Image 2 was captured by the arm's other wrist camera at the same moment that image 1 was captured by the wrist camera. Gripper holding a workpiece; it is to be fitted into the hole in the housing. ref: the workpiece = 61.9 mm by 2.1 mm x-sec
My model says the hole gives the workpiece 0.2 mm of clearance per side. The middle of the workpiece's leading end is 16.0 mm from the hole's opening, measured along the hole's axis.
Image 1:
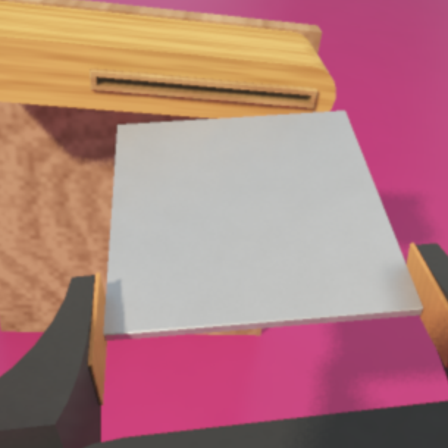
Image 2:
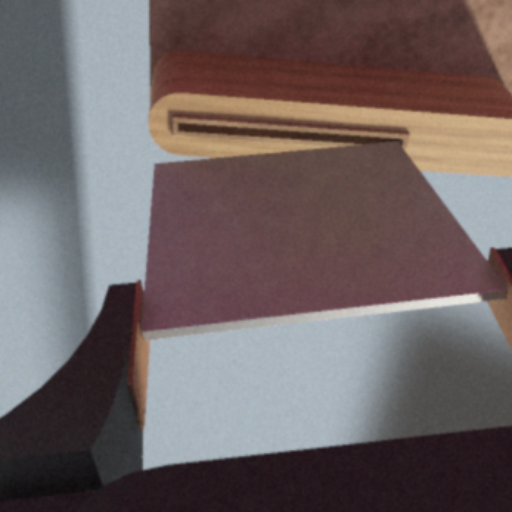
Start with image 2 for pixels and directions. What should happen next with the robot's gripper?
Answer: Tilt the workpiece's tail end 3° left and 6° away from the camera, pivoting on its leading end. Twist it 9° clockwise, as seen from its tail end. Move the workpiece 5.2 mm right and 3.5 mm away from the camera. Then slide it straight in.
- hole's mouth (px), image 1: [206, 90]
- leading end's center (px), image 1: [232, 120]
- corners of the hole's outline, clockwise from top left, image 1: [96, 76], [311, 95], [309, 103], [96, 85]
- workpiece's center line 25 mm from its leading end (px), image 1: [241, 174]
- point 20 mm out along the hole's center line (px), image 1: [212, 119]
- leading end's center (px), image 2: [278, 155]
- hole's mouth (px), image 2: [293, 135]
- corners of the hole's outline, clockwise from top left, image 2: [178, 122], [403, 138], [401, 147], [178, 131]
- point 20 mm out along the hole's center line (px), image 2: [302, 170]
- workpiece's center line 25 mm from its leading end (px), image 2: [291, 195]
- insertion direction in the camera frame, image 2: [-0.12, -0.65, 0.75]
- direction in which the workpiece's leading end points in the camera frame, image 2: [-0.15, -0.56, 0.82]
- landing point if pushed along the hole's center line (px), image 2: [272, 128]
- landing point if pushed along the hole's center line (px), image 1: [226, 97]
